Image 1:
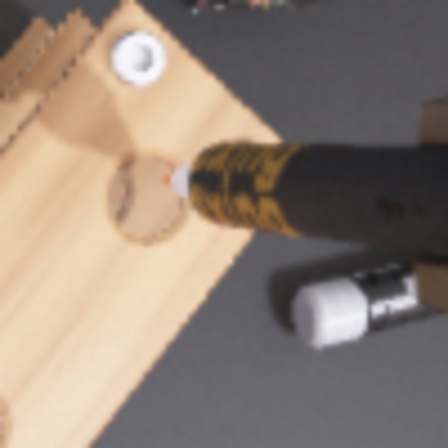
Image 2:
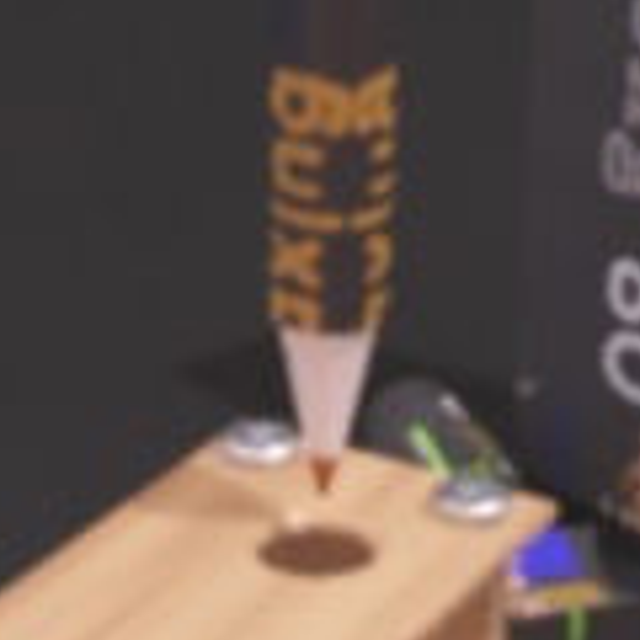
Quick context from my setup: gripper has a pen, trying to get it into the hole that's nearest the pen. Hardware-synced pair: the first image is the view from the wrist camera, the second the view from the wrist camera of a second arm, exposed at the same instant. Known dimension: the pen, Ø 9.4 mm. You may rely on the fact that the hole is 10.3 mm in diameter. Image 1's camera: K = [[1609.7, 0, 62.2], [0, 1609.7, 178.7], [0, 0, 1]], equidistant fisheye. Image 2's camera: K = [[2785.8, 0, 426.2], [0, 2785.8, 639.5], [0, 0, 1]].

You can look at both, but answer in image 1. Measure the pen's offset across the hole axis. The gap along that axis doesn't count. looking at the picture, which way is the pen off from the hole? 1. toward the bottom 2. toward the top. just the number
2
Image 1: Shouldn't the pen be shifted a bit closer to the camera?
Yes
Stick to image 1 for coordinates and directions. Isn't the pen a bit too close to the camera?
No
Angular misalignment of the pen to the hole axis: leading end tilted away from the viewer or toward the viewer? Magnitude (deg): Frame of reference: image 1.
toward, 1 degree
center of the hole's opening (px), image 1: [148, 196]
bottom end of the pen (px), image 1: [166, 179]
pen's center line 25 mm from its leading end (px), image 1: [259, 186]
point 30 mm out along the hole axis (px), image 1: [254, 206]
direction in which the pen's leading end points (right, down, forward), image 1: [-0.34, -0.03, 0.94]
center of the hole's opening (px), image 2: [316, 542]
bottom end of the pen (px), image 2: [323, 494]
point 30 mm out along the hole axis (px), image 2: [318, 205]
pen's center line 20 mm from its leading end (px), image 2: [329, 273]
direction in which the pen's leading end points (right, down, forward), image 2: [-0.04, 0.86, 0.50]
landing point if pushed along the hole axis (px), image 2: [322, 530]
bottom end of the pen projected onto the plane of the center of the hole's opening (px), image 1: [156, 178]
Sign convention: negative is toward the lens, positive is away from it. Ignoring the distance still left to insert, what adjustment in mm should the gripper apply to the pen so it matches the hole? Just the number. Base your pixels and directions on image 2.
-2
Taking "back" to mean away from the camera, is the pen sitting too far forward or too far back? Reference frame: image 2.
too far back
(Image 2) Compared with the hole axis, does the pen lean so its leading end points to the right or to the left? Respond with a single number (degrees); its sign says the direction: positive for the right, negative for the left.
-1
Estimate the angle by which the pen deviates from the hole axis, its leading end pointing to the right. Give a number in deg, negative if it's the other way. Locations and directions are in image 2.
-1
